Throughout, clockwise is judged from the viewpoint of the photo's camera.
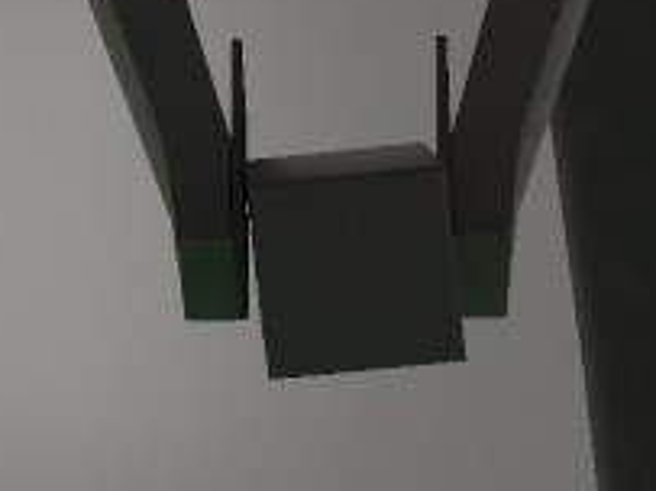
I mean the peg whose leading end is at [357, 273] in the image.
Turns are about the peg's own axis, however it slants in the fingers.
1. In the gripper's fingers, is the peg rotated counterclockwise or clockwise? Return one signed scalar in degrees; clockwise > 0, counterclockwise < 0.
-5
